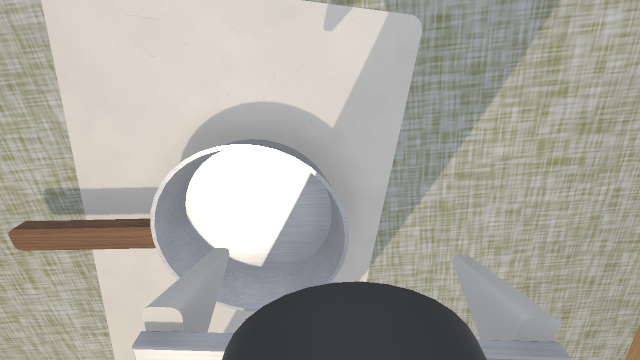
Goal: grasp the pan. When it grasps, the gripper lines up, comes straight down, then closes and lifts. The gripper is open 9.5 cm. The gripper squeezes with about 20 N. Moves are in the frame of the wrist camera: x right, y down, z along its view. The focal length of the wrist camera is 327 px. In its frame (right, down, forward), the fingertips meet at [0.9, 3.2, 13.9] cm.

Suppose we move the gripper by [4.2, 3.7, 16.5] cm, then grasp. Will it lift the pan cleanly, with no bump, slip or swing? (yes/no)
no

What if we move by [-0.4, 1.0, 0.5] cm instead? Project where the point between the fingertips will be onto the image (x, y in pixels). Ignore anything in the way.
[332, 275]

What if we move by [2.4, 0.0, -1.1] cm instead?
[402, 262]

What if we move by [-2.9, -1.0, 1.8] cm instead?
[279, 227]
